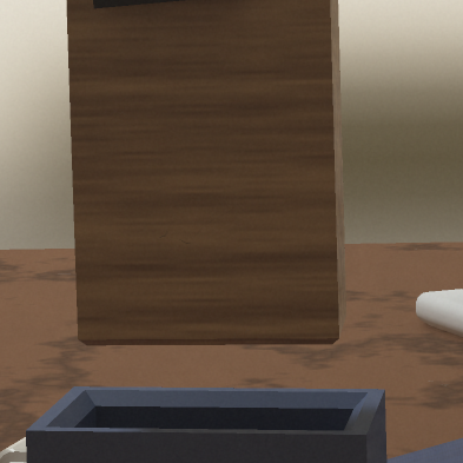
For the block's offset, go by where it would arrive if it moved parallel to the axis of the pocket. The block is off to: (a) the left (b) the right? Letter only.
b
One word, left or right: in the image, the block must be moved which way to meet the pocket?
left
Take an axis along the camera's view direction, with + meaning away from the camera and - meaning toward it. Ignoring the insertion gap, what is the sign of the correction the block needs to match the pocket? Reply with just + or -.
+
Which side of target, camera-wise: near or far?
Near.
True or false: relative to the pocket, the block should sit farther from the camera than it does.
True
